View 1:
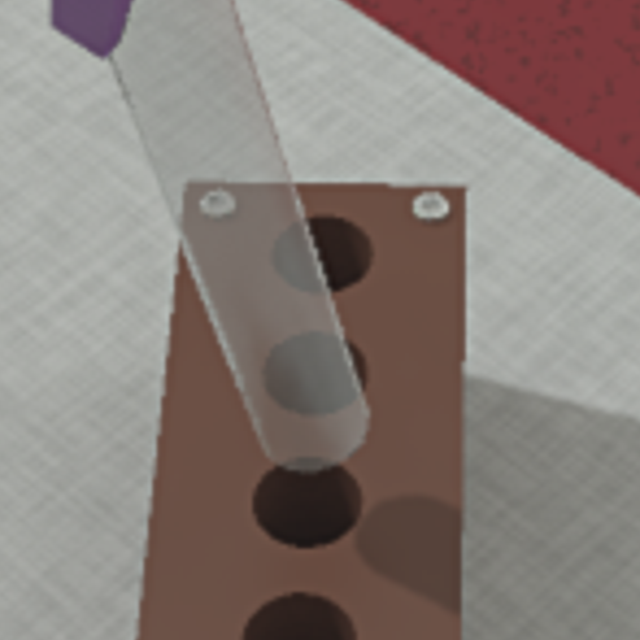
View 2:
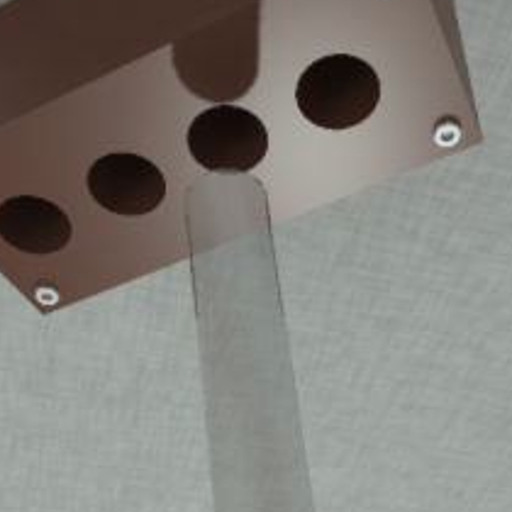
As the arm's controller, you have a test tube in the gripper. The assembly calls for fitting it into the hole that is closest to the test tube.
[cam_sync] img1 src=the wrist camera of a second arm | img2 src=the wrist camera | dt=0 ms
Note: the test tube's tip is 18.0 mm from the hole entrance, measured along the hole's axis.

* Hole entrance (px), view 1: (307, 502)
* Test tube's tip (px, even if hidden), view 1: (315, 429)
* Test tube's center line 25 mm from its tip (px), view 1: (274, 316)
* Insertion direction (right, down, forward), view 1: [0.03, 0.57, 0.82]
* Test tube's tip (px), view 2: (225, 196)
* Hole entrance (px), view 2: (227, 141)
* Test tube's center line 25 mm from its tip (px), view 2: (239, 312)
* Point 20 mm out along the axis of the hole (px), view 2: (226, 212)
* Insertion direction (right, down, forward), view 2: [-0.02, -0.83, 0.56]
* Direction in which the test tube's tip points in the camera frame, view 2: [-0.13, -0.89, 0.44]
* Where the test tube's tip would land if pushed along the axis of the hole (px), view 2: (226, 132)
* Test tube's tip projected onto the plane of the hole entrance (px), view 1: (319, 506)
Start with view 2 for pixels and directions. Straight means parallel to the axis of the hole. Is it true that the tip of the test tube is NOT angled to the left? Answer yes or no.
no
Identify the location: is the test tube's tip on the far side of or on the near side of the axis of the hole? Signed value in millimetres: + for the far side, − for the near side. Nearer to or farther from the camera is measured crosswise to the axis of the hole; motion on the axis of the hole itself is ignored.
-1.8
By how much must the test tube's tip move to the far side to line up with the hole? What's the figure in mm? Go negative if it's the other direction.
1.8
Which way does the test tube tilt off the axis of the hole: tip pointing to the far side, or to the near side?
Near side
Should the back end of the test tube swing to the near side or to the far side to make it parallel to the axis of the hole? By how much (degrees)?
8° to the near side
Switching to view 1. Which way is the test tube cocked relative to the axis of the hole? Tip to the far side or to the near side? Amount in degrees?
1° to the far side
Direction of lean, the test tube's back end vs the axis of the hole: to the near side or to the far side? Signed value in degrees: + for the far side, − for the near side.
-1
